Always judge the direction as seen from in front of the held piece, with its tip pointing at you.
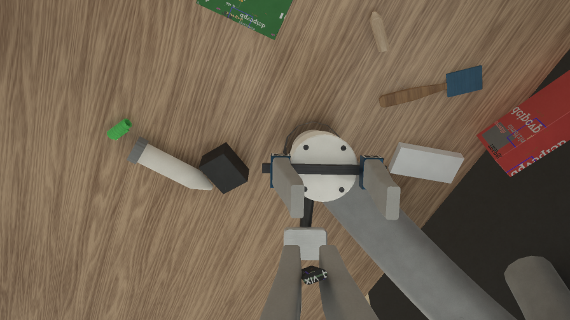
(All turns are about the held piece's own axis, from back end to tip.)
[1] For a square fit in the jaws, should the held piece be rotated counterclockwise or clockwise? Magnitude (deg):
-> counterclockwise, 19.5 deg
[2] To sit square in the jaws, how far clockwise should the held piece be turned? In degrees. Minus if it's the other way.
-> -19.5
